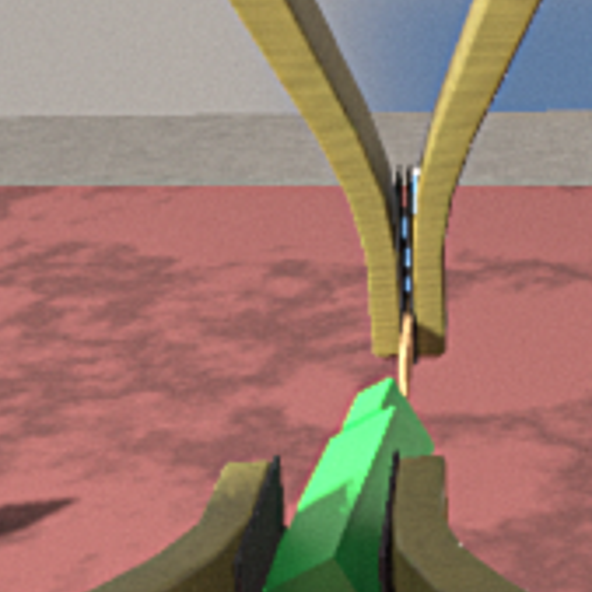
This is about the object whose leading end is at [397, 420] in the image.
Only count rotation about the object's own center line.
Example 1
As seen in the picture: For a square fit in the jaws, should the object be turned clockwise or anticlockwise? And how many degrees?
Clockwise, 28.1°
